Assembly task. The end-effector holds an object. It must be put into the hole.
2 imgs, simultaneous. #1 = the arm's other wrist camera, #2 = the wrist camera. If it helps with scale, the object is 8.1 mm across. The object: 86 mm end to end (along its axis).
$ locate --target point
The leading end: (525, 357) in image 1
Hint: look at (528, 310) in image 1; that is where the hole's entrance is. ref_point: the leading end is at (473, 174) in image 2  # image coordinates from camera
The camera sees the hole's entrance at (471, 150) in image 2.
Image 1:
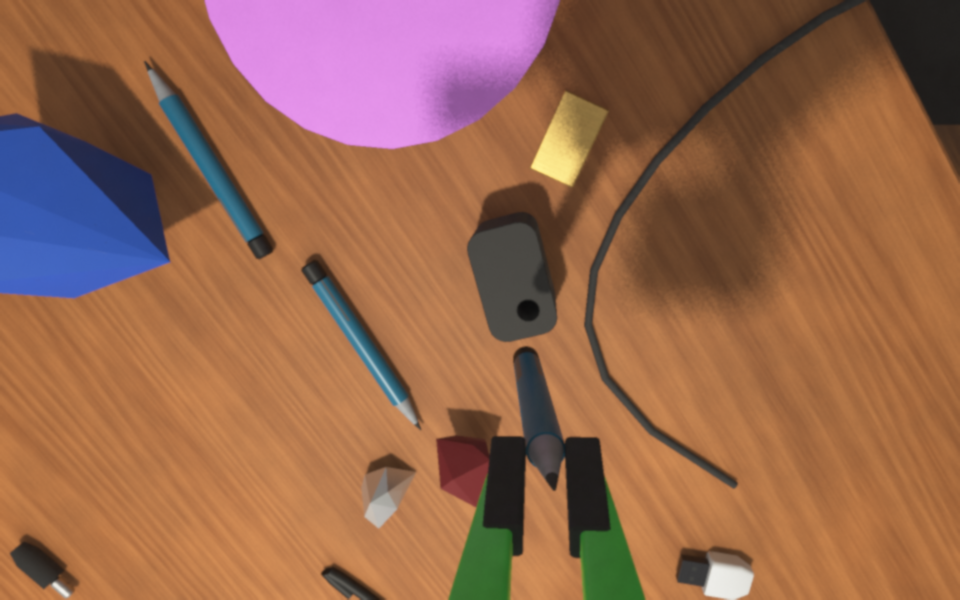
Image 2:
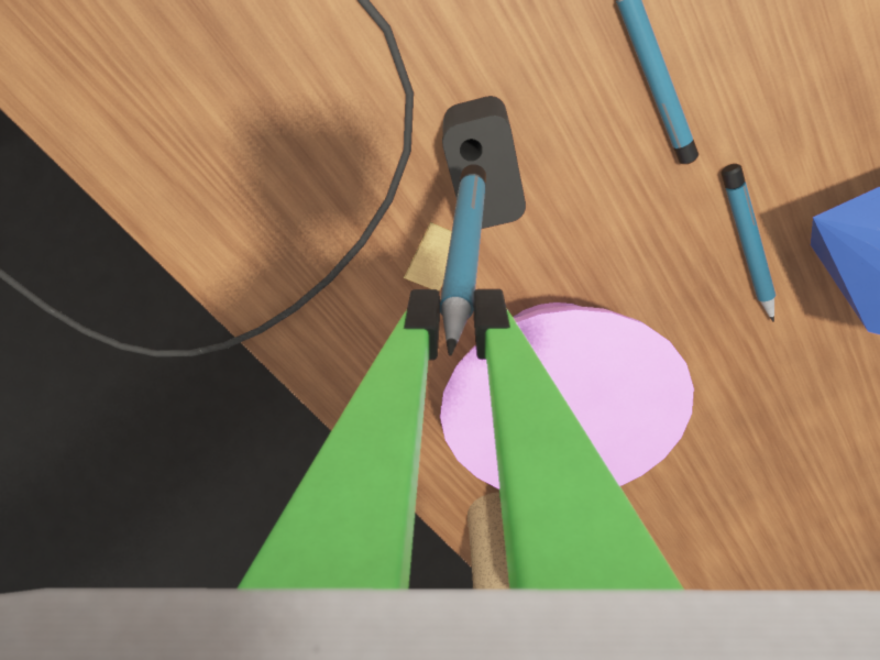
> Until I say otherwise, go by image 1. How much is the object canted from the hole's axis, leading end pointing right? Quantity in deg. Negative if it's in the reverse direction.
-4.4
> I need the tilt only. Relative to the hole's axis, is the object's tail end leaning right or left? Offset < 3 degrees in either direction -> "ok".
right
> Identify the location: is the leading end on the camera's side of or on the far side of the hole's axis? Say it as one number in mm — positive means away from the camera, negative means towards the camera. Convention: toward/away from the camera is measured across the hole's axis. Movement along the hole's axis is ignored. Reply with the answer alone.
4.4
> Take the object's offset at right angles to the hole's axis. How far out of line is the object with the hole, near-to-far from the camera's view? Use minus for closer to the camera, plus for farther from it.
+4.4 mm
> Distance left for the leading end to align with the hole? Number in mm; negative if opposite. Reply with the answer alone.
0.4
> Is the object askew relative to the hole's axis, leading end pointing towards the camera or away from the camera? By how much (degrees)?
away, 5.8 degrees
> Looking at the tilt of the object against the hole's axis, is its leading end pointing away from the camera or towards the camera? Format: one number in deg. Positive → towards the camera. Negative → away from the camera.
-5.8
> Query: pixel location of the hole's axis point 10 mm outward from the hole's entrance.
(527, 318)
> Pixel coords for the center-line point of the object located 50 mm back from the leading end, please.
(538, 415)
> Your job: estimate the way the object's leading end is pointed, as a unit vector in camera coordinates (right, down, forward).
[0.01, -0.18, 0.98]
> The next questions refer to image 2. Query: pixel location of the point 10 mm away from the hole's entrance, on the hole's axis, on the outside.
(471, 159)
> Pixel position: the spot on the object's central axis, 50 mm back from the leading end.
(462, 262)
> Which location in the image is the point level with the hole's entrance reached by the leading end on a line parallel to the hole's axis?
(471, 138)
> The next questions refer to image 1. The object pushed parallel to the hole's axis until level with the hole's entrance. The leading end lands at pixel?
(528, 322)
